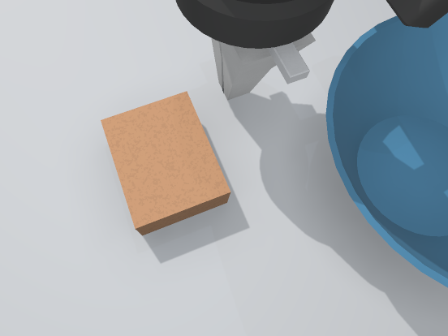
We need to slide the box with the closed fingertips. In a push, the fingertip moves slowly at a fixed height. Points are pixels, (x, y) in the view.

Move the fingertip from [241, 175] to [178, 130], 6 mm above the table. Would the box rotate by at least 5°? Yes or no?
Yes
